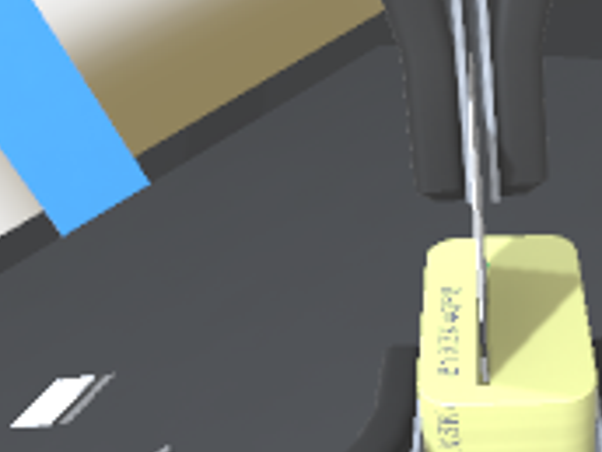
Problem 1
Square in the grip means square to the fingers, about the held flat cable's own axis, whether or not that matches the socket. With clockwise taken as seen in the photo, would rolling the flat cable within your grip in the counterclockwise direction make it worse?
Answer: No

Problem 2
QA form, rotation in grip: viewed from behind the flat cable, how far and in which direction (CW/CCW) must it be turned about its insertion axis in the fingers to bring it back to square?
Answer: 6° CCW
